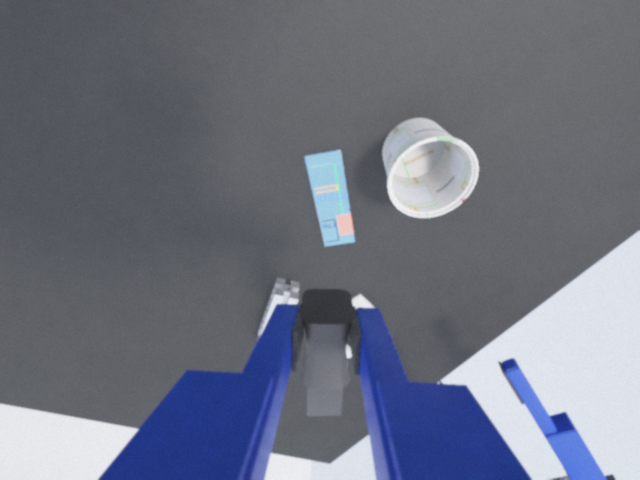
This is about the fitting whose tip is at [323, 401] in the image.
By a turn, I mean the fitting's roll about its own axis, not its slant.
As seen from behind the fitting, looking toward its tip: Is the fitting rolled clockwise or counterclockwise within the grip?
counterclockwise
